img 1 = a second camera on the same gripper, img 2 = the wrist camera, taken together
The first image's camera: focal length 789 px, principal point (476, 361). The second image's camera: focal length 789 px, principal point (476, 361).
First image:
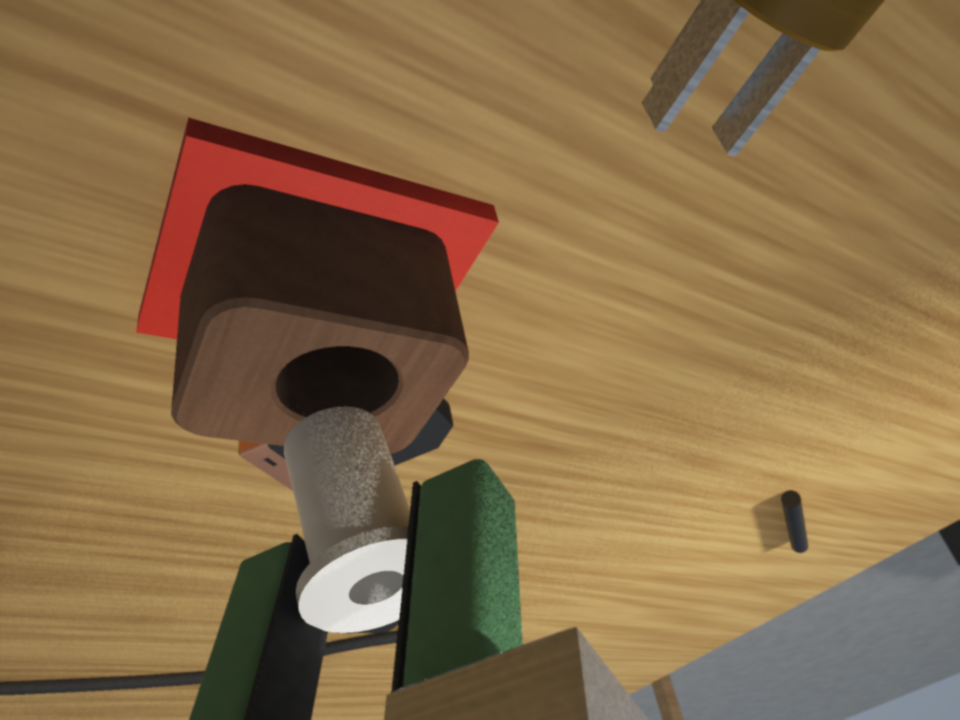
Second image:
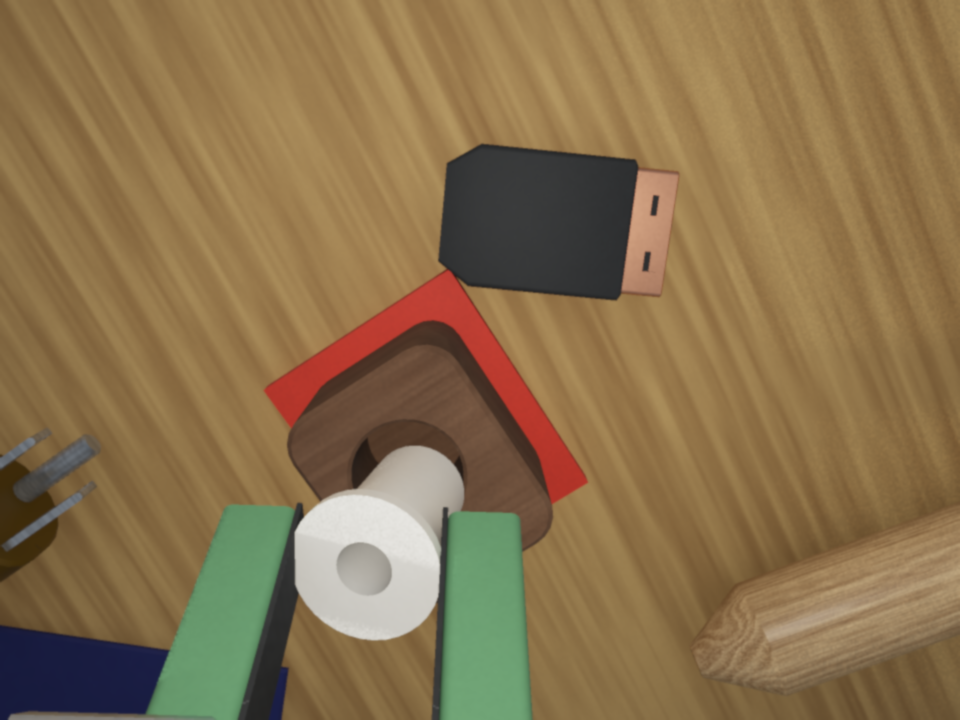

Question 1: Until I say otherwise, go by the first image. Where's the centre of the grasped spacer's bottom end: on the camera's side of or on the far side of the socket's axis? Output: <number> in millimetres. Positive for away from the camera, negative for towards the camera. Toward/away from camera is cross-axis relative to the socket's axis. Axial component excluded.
2

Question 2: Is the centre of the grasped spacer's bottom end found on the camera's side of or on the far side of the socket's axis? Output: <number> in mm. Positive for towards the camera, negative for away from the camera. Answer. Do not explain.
-2

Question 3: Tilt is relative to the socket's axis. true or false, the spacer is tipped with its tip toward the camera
false

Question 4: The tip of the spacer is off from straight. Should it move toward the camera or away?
toward

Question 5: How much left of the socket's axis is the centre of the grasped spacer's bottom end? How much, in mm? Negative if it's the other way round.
1

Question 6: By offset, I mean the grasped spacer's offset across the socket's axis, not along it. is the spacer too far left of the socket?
yes

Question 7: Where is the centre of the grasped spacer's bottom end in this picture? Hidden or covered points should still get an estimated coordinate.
(333, 441)

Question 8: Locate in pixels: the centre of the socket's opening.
(338, 388)

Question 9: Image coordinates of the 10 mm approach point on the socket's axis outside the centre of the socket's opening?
(342, 441)

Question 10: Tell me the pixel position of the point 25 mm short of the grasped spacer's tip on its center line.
(374, 580)

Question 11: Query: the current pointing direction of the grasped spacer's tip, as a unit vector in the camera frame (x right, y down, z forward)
[-0.34, -0.66, 0.67]

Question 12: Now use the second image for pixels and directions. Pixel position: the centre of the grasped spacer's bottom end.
(418, 490)

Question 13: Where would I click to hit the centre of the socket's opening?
(407, 477)

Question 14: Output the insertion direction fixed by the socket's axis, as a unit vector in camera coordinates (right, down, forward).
[-0.01, -0.22, 0.98]

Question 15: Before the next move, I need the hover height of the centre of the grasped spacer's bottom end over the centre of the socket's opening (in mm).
8 mm

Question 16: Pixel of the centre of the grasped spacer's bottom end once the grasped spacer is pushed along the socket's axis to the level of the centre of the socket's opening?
(421, 471)

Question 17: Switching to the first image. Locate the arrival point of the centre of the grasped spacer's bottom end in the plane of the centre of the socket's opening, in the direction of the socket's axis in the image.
(330, 397)

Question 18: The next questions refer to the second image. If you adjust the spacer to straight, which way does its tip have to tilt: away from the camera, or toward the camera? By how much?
Away from the camera, 3 degrees

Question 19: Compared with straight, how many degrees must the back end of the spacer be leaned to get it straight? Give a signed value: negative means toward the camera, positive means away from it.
-3°
